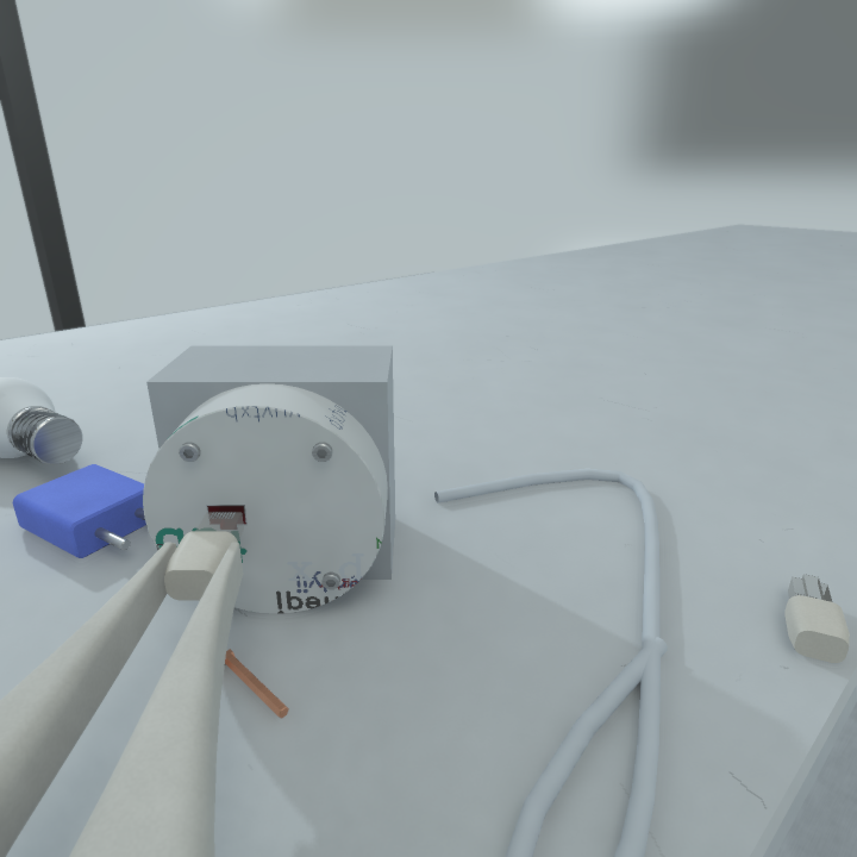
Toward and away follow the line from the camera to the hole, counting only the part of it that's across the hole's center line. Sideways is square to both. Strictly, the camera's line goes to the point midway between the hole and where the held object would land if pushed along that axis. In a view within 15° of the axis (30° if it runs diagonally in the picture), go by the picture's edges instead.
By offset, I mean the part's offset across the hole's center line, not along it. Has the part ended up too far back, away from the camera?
No
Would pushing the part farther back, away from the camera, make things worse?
No
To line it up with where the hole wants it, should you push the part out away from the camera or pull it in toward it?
Push out
